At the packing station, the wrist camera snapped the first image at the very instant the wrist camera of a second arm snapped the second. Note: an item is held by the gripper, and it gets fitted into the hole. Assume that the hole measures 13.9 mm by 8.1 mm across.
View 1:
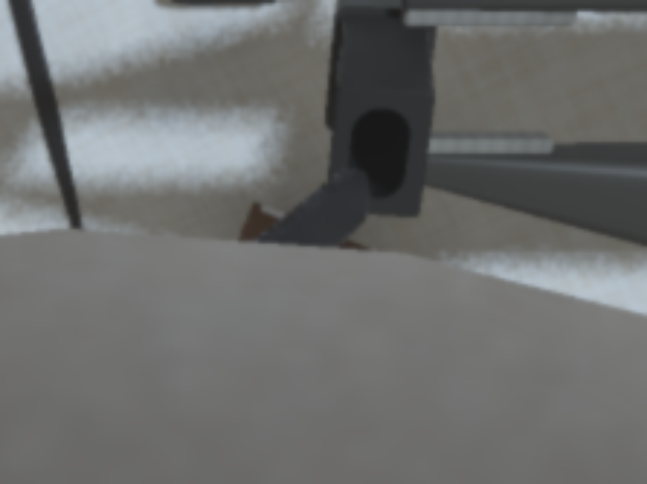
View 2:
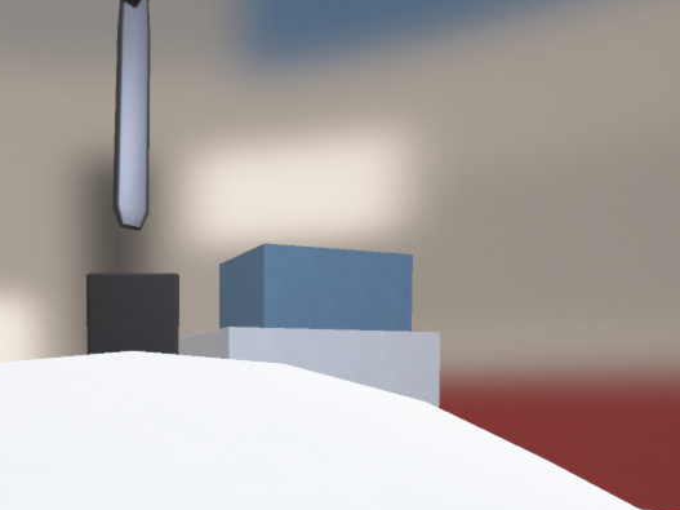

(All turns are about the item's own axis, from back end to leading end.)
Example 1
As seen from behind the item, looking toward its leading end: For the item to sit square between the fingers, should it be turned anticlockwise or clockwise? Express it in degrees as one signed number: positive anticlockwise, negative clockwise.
-18
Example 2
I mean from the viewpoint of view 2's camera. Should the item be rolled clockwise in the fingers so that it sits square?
No
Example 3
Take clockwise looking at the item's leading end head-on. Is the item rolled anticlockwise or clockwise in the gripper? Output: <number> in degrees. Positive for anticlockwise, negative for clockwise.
-18
